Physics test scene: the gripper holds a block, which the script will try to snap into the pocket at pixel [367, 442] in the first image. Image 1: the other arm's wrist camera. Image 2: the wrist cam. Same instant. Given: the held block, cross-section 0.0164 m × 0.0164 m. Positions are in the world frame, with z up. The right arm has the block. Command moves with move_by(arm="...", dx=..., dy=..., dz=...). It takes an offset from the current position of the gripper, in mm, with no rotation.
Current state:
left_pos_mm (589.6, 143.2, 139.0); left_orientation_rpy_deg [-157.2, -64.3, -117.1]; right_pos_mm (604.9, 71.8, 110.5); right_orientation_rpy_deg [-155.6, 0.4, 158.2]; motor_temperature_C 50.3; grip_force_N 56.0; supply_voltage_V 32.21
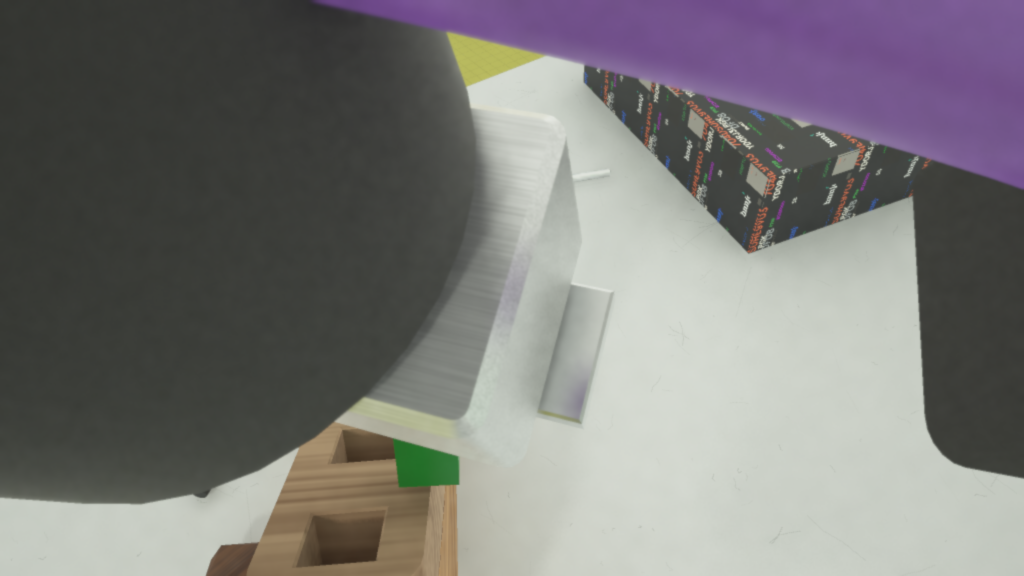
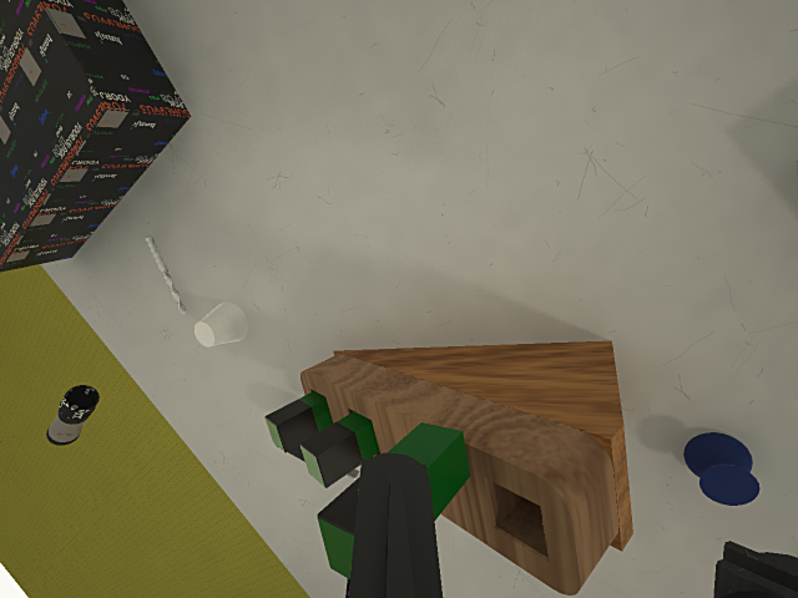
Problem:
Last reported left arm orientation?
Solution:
[-157.2, -64.3, -117.1]

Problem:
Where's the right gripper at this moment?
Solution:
(604.9, 71.8, 110.5)
